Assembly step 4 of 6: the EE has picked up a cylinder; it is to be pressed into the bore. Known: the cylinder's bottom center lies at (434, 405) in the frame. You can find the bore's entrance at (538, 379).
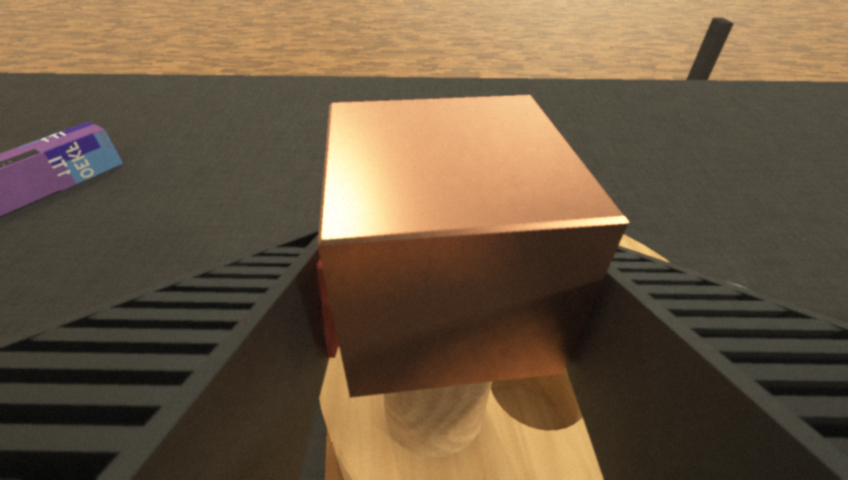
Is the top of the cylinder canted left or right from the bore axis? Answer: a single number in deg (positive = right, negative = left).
0
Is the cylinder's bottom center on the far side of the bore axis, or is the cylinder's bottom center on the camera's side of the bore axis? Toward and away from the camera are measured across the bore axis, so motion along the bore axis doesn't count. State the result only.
camera's side
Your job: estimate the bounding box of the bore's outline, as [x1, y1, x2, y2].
[488, 337, 591, 430]
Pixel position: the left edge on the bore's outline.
(489, 365)
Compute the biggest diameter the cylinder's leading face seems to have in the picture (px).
99 px
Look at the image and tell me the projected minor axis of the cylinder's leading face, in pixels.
95 px
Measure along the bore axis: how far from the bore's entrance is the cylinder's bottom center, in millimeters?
1 mm
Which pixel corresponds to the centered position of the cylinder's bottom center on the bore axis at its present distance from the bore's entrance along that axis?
(539, 377)
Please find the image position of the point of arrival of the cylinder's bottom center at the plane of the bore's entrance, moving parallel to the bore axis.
(434, 407)
